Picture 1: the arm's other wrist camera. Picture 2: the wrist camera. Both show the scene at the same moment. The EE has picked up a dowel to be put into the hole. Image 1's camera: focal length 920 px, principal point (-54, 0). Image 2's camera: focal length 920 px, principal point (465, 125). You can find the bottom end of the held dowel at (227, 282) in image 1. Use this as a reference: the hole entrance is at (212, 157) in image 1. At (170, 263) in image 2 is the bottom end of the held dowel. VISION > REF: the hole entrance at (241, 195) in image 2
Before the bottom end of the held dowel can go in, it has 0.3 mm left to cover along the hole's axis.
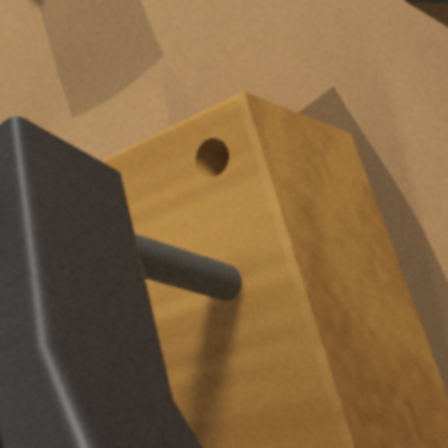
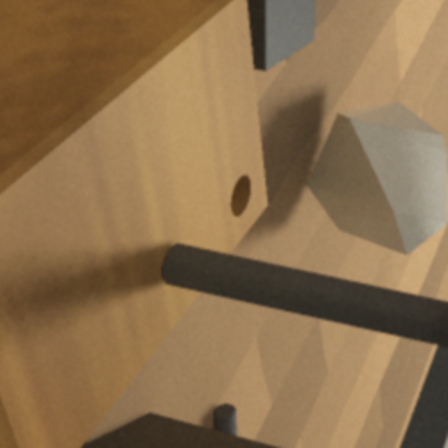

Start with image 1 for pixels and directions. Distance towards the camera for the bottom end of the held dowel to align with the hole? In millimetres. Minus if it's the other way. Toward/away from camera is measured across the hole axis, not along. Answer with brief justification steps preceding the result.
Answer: Image 1: leading end at (227, 282), hole at (212, 157)
Image 2: leading end at (170, 263), hole at (241, 195)
Let g be the gap along the axis, d the offset away from image 1's camera, and s the offset downward in image 1
s ≈ 18.3 mm
In image 1 it looks -7.0 mm out along the axis: 0.59 g + 0.81 d - 0.08 s = -7.0
In image 2 it looks -6.7 mm out along the axis: 0.91 g - 0.08 d - 0.41 s = -6.7
Solving: g = 0.3 mm, d = -7.0 mm
Answer: -7.0

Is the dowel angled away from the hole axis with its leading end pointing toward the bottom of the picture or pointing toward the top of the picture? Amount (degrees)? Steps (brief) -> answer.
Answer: Leading end at (227, 282)
20 mm back along its center line: (147, 258)
If it were straight, that would be at (143, 268)
The difference has a component of 10.5 px toward the top of the picture
At about 7.37 px/mm, that's 10.5 / 7.37 = 1.4 mm
Its back end leans asin(1.4 / 20) = 4° that way, so its leading end points toward the bottom of the picture
Answer: down, 4 degrees

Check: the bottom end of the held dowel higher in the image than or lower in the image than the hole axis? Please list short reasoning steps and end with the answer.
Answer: Leading end at (227, 282), hole at (212, 157)
Gap along the axis ≈ 0.3 mm
Pushed straight in, it lands at (228, 283)
Its miss has a component of 118.3 px toward the bottom of the picture
Scale that way ≈ 6.48 px/mm
Offset = 118.3 / 6.48 = 18.3 mm
Answer: lower

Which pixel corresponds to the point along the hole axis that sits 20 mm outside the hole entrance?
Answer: (132, 132)

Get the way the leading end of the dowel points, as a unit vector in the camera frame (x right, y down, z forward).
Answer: [0.73, 0.35, 0.58]

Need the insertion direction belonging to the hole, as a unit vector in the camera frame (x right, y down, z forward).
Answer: [0.76, 0.28, 0.59]

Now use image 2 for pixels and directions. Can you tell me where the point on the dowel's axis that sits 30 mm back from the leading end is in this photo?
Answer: (393, 312)

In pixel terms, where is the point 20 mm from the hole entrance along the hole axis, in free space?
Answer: (368, 222)

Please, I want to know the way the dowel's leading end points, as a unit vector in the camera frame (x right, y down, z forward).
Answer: [-0.97, -0.18, 0.14]

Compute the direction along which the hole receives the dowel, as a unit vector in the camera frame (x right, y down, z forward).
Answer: [-0.96, -0.17, 0.21]

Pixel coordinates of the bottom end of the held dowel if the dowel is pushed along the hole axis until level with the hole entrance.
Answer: (168, 262)
